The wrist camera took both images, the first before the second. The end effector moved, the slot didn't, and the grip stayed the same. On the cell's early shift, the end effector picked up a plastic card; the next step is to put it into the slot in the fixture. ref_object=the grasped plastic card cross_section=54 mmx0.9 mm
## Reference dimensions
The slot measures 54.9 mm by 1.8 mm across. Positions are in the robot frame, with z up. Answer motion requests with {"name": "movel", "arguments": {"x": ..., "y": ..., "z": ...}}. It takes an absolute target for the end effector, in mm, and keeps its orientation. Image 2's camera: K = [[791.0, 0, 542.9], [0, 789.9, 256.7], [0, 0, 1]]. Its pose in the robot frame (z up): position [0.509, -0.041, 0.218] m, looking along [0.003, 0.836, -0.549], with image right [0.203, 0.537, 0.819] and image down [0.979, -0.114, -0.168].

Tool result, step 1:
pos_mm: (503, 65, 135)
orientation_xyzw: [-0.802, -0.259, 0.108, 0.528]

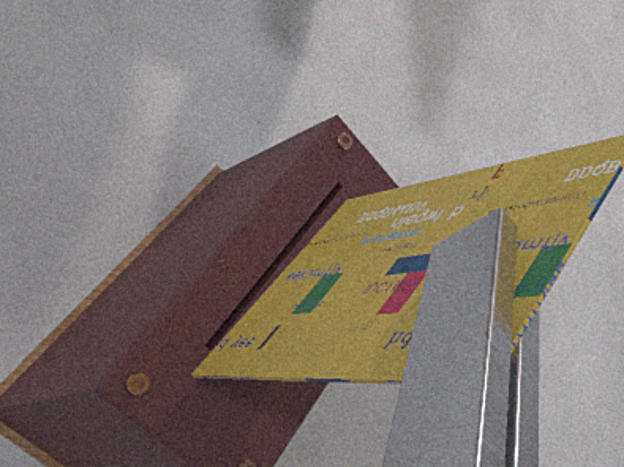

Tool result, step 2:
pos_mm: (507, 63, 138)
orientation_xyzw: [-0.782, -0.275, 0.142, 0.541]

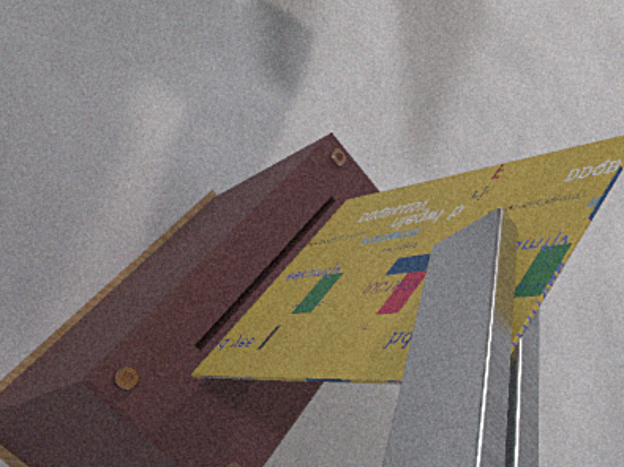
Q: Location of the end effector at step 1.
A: (503, 65, 135)
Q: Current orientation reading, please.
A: [-0.782, -0.275, 0.142, 0.541]
